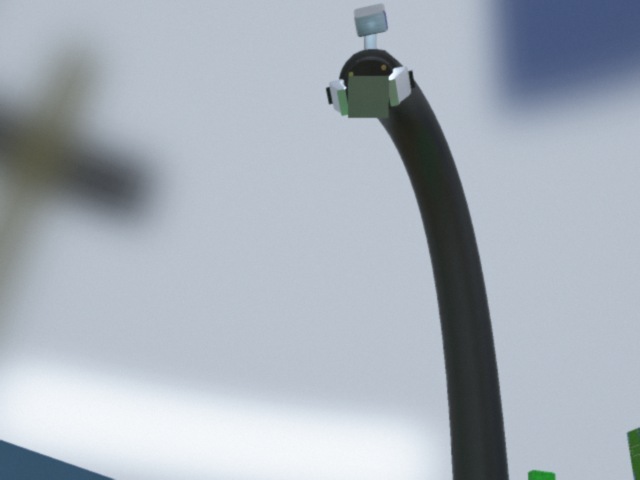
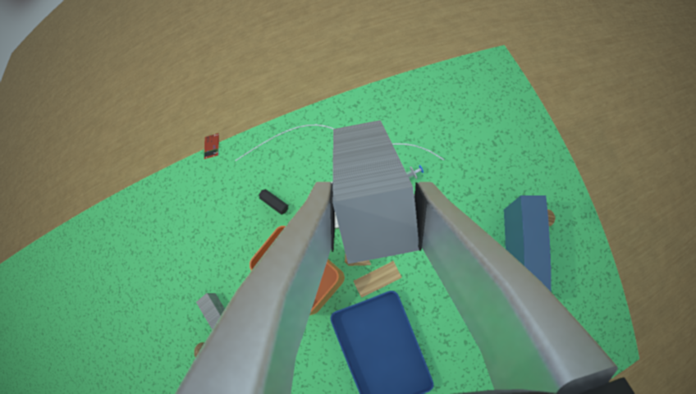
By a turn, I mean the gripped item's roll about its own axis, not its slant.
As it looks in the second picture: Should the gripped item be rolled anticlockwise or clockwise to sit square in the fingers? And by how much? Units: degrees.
11° clockwise
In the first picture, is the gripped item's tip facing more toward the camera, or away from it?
Toward
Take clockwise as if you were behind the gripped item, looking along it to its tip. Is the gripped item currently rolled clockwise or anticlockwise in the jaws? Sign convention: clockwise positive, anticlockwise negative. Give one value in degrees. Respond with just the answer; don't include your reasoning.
-11
